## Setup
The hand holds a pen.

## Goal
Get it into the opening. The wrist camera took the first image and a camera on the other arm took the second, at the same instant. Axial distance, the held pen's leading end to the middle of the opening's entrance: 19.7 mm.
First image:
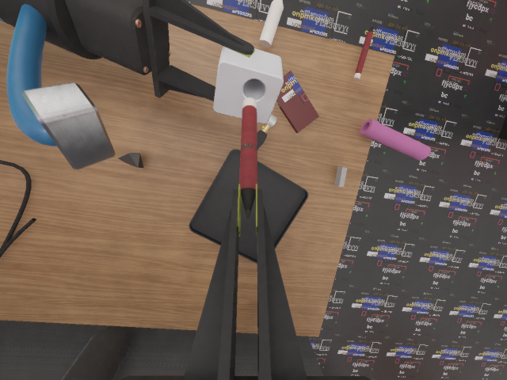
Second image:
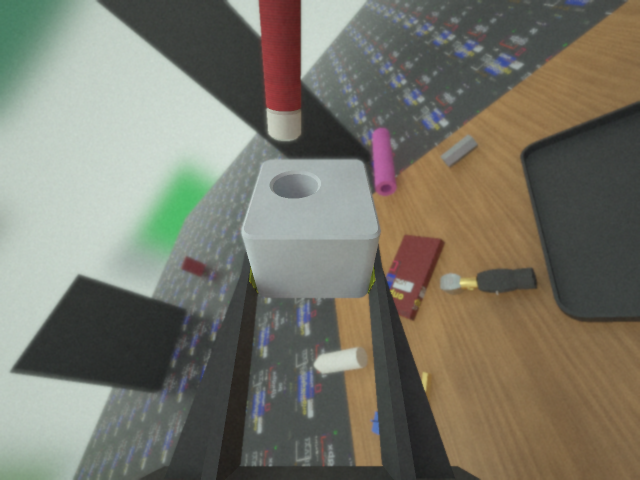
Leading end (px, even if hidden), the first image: (249, 103)
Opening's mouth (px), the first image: (254, 90)
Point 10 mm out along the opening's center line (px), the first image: (253, 98)
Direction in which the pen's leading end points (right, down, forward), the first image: [0.00, -0.87, 0.50]
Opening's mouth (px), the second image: (295, 183)
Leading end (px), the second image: (284, 135)
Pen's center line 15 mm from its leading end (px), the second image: (283, 82)
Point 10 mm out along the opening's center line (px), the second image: (293, 159)
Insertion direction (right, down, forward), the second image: [0.00, 0.71, 0.70]
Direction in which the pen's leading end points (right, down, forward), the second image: [-0.05, 0.74, 0.67]
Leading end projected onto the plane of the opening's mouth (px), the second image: (289, 188)
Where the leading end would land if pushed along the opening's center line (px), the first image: (250, 87)
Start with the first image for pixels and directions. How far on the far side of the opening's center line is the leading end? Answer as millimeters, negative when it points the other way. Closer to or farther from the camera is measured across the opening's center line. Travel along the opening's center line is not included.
-2
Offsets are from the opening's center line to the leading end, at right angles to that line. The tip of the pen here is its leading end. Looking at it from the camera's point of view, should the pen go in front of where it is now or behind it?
behind
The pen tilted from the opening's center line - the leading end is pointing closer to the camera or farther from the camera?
Closer
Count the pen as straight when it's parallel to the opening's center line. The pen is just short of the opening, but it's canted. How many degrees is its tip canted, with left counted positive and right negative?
+1.6°
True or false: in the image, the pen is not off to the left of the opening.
False
